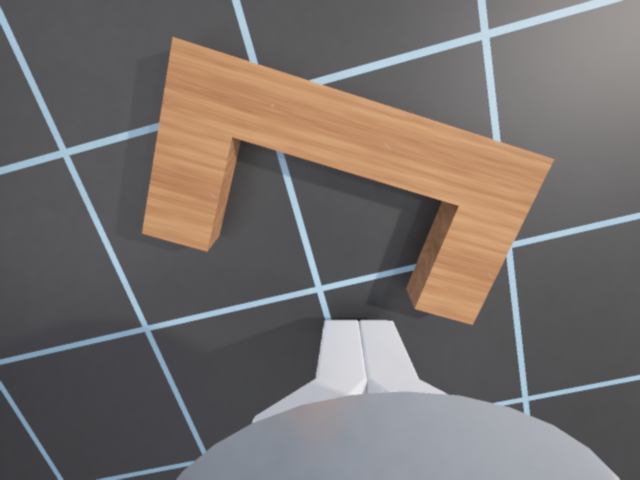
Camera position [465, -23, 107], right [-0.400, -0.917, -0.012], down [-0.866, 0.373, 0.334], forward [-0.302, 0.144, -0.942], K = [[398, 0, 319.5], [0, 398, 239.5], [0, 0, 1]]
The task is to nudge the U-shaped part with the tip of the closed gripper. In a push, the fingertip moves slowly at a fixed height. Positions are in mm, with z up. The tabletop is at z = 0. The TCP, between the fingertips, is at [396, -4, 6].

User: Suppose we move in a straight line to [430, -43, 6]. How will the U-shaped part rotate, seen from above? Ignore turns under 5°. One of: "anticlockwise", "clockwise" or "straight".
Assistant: anticlockwise

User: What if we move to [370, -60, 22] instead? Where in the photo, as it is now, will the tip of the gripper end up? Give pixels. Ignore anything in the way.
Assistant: [603, 391]

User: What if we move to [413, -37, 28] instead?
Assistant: [476, 296]
